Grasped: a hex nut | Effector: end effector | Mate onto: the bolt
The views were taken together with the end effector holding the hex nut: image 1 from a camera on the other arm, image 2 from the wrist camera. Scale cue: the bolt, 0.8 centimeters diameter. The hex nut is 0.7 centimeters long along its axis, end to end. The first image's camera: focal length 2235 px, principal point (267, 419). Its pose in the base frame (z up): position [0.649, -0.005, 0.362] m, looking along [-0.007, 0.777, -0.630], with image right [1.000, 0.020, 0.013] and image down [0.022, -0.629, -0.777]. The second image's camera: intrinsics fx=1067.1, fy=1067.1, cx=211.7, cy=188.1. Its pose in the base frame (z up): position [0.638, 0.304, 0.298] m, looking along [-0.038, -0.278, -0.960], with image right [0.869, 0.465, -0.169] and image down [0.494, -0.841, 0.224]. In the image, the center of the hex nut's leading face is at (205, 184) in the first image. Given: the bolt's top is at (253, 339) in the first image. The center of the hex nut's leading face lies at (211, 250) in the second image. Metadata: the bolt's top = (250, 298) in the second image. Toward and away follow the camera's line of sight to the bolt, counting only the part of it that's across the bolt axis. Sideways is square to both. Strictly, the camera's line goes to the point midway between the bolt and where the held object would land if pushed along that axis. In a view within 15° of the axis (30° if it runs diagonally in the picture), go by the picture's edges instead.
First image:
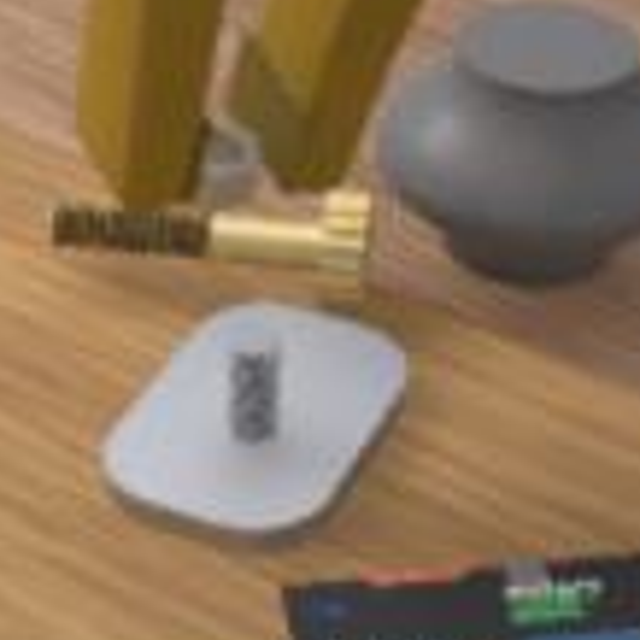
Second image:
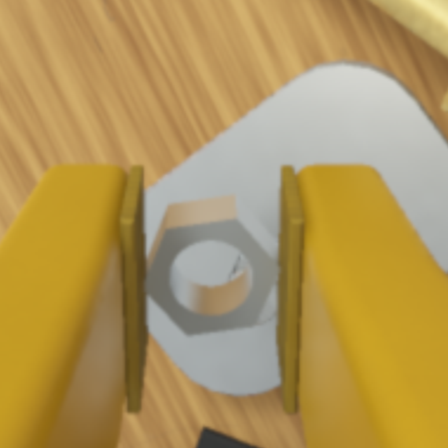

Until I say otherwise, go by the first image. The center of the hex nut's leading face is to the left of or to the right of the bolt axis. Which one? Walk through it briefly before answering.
Leading end at (205, 184), bolt at (253, 339)
Gap along the axis ≈ 20.0 mm
Pushed straight on, it lands at (205, 297)
Its miss has a component of 48.2 px to the left
Scale that way ≈ 6.79 px/mm
Offset = 48.2 / 6.79 = 7.1 mm
Final answer: Left
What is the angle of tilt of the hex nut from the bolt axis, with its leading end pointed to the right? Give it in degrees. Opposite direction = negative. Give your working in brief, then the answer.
Leading end at (205, 184)
10 mm back along its center line: (220, 128)
If it were straight, that would be at (204, 124)
The difference has a component of 15.5 px to the right
At about 7.12 px/mm, that's 15.5 / 7.12 = 2.2 mm
Its tail end leans asin(2.2 / 10) = 13° that way, so its leading end points to the left
Final answer: -13
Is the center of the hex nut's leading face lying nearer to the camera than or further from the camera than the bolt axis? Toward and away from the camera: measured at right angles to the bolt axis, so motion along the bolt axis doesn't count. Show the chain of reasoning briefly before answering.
The first image: leading end at (205, 184), bolt at (253, 339)
The second image: leading end at (211, 250), bolt at (250, 298)
Let g be the gap along the axis, d the offset away from the first image's camera, and s the offset to the right in the first image
s ≈ -7.1 mm
In the first image it looks 22.1 mm out along the axis: 0.8 g + 0.6 d + 0.01 s = 22.1
In the second image it looks -3.2 mm out along the axis: 0.35 g - 0.93 d + 0.09 s = -3.2
Solving: g = 20.0 mm, d = 10.3 mm
Final answer: Further
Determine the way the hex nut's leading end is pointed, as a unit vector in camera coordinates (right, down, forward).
[-0.23, 0.72, 0.66]
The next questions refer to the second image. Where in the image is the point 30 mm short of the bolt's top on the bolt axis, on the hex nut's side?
(212, 391)
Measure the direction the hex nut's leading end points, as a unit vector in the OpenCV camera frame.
[0.00, -0.37, 0.93]
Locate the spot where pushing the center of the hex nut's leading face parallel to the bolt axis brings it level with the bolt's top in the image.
(237, 207)
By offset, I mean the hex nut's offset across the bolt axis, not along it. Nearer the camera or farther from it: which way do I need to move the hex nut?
Farther from it.
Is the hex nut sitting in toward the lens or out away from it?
in
